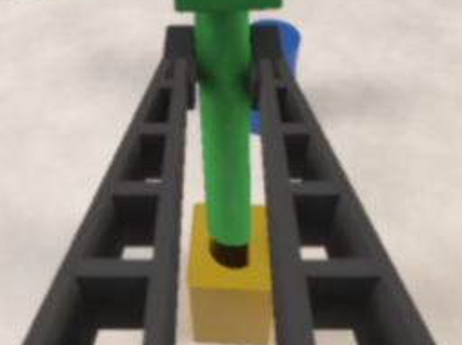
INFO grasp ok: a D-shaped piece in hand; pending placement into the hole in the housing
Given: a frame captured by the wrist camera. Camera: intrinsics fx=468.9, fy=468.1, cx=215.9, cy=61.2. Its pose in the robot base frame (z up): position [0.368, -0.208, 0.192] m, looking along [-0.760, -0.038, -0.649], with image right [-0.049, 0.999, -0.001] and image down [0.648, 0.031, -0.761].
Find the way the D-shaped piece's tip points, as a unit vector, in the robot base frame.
[0.27, 0.05, -0.96]

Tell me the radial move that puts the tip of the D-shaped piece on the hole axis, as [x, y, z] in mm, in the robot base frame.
[-1.4, 0.5, 0.0]

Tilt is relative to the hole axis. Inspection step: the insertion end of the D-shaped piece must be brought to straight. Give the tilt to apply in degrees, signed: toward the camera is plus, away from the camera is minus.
-16°

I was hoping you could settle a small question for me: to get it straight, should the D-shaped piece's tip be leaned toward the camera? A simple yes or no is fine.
No

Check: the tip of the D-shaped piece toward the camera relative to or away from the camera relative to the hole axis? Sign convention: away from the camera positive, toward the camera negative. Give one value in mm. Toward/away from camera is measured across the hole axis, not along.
-1.4

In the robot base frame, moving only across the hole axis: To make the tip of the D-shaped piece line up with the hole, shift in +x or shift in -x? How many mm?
-x, 1.4 mm

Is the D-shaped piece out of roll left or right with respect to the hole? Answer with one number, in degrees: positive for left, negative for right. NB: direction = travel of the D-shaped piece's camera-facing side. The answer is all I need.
-3

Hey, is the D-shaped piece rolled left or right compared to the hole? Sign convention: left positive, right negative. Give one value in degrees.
-3
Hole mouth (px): [234, 243]
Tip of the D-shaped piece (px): [233, 224]
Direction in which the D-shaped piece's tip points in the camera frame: [0.04, 0.91, 0.42]
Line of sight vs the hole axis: 28°
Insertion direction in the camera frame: [0.00, 0.76, 0.65]
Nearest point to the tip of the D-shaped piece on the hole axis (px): [235, 220]
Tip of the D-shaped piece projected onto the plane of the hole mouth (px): [232, 247]
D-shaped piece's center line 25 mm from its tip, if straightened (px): [236, 175]
